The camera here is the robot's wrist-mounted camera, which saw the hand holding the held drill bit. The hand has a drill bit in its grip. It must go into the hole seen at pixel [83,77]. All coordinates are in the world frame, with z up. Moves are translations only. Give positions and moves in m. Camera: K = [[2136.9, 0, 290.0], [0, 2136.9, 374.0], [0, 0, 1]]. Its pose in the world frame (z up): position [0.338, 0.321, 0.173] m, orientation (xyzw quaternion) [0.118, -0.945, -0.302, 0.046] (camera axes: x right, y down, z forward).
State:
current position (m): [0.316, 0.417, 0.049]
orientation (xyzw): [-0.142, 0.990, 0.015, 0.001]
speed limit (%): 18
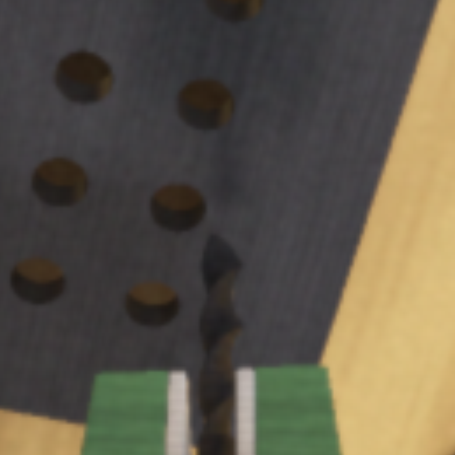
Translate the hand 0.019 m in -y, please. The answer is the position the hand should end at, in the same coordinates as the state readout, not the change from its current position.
[0.316, 0.398, 0.049]
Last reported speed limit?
18%
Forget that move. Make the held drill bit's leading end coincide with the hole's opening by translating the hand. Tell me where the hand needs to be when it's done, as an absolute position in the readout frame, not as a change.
[0.331, 0.406, 0.044]
